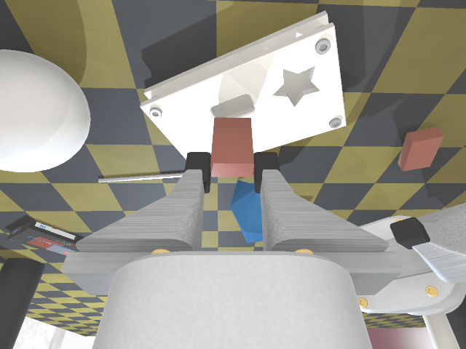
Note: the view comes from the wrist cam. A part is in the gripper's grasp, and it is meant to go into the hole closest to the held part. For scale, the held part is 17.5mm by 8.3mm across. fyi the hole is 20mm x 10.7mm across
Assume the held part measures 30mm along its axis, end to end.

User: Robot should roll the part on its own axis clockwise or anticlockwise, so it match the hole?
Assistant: anticlockwise
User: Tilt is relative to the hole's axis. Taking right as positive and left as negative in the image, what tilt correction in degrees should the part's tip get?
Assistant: -1.8°
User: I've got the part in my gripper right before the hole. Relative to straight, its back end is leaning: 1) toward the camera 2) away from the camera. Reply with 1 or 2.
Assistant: 1
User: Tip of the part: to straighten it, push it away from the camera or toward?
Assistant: Toward
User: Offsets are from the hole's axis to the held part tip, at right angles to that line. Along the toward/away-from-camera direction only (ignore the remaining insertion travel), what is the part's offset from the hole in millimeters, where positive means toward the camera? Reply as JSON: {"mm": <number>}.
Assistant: {"mm": -3.6}
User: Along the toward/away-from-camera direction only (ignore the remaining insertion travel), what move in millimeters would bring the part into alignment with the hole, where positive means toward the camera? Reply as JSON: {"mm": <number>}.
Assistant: {"mm": 3.6}
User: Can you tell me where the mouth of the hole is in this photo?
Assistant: x=232, y=109
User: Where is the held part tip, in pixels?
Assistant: x=232, y=124
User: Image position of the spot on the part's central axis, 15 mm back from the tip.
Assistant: x=232, y=145
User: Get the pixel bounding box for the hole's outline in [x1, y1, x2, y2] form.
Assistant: [209, 94, 255, 123]
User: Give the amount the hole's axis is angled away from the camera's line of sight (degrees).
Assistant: 38.4
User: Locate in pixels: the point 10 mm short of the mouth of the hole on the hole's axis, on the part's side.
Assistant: x=233, y=123
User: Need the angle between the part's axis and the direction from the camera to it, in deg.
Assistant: 38.1
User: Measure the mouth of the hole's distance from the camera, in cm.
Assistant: 13.3 cm
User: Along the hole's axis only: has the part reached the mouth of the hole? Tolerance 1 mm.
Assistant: no
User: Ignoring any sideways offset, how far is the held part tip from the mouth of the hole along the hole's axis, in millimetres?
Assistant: 6.7 mm
